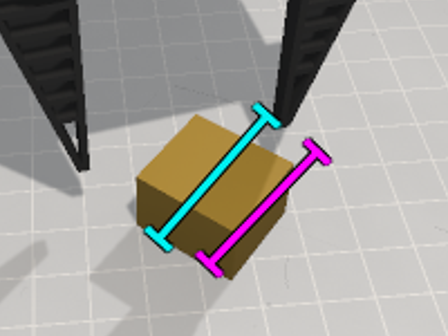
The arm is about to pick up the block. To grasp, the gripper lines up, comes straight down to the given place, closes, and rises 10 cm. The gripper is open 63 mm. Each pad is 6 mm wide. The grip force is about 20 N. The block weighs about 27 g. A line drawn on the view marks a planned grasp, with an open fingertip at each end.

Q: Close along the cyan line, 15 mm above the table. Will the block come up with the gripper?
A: Yes.
